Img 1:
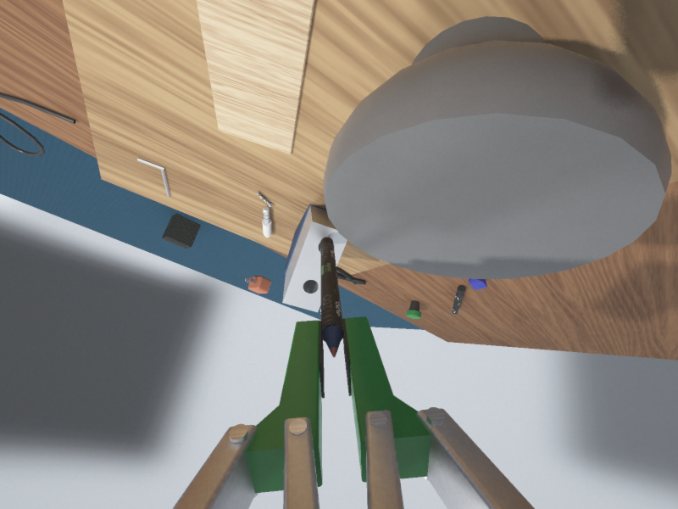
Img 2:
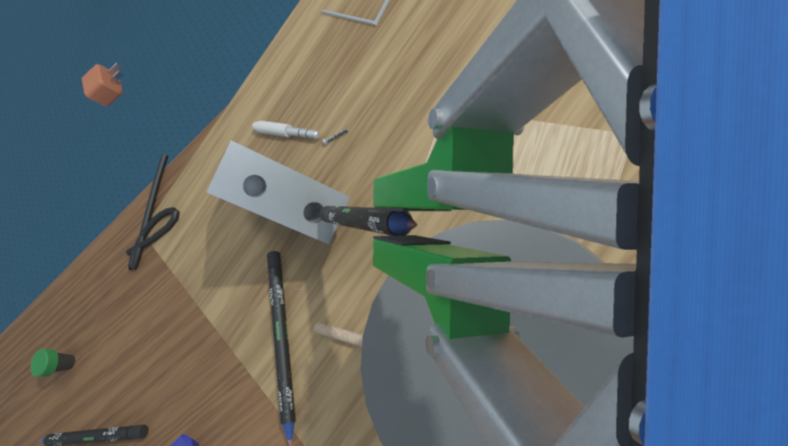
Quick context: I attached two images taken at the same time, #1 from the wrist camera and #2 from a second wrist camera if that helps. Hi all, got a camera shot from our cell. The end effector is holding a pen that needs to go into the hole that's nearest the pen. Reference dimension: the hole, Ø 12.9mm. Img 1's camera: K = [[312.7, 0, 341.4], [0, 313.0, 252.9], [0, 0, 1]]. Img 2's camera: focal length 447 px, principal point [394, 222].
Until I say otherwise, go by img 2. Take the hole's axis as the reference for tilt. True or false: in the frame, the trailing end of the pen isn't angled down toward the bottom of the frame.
True
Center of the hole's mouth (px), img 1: [326, 247]
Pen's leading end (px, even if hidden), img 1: [326, 242]
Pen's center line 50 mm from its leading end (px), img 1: [328, 269]
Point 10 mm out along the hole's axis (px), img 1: [327, 251]
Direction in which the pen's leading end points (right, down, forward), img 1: [-0.07, -0.36, 0.93]
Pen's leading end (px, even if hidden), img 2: [327, 214]
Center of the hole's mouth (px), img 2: [314, 212]
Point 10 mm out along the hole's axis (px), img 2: [317, 214]
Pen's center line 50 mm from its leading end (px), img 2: [349, 216]
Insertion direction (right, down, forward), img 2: [-0.35, -0.10, 0.93]
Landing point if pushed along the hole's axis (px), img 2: [324, 213]
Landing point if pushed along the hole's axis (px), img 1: [326, 239]
